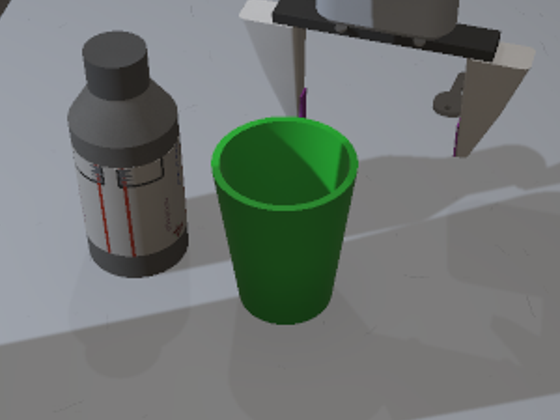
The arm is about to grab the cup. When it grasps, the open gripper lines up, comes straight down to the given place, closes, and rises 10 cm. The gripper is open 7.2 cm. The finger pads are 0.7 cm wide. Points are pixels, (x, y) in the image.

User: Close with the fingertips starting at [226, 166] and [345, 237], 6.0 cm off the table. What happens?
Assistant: It's held firmly, and lifts cleanly.
